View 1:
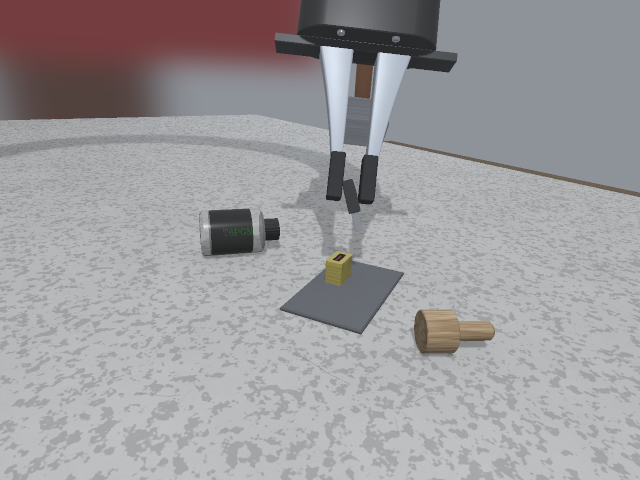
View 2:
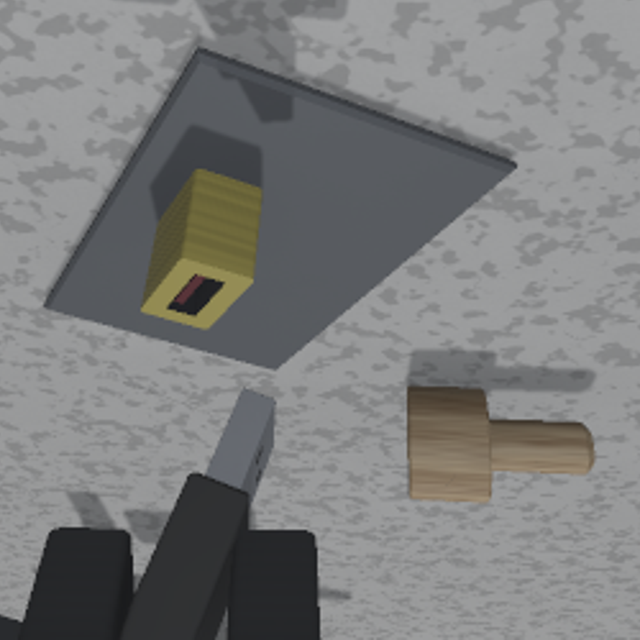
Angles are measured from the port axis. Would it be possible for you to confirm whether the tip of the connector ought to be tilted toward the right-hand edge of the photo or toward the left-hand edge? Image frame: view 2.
It ought to be tilted toward the left-hand edge.

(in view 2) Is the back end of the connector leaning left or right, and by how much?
Left, 16.9°

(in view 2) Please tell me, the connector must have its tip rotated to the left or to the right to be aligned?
To the left.

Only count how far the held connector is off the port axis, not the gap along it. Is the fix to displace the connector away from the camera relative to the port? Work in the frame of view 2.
Yes

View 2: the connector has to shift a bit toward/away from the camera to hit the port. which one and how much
away, 5.5 mm

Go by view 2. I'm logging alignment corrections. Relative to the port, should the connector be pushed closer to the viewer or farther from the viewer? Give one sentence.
It should be pushed farther from the viewer.

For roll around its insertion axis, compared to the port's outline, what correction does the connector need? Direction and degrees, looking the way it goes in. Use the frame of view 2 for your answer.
Clockwise 24.8°

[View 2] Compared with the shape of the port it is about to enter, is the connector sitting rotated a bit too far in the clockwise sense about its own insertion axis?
No

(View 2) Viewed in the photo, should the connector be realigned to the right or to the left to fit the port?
Left

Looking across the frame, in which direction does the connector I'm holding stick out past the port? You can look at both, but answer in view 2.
To the right.

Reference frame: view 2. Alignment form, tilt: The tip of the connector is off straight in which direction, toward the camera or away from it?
The tip is off straight by 7.0° away from the camera.

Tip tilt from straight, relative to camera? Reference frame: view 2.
7.0° away from the camera.

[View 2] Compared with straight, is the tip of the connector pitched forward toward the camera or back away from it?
The tip is pitched back away from the camera.
